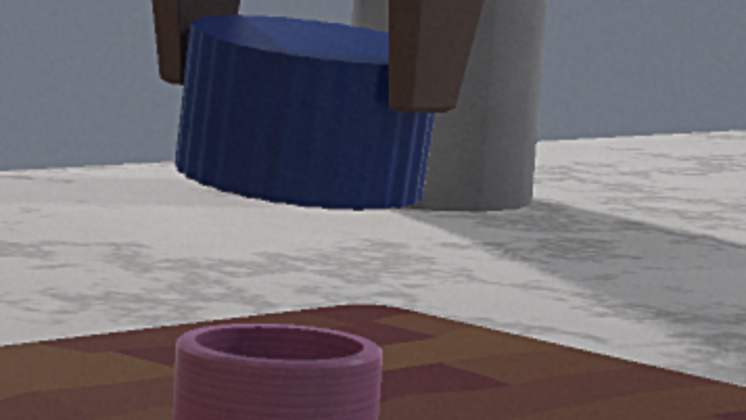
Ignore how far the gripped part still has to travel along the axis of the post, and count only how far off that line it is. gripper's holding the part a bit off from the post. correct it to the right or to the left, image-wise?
to the left
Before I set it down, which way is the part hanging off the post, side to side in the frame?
Right
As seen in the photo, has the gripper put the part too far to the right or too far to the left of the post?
It has put it too far to the right.
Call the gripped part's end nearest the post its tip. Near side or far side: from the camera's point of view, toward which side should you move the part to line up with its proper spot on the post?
Near side
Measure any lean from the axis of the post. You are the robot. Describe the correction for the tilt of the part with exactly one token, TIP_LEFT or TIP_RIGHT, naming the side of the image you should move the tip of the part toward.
TIP_RIGHT
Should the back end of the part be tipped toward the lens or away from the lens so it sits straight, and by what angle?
Away from the lens, 4°
